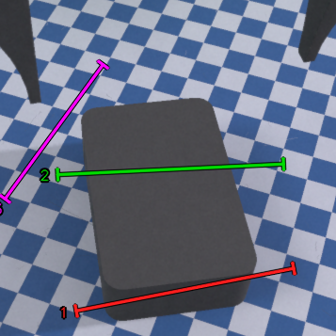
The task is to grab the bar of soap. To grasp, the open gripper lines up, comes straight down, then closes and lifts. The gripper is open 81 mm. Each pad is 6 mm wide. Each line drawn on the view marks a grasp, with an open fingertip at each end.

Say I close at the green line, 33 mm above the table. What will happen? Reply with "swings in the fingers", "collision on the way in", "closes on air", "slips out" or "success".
closes on air
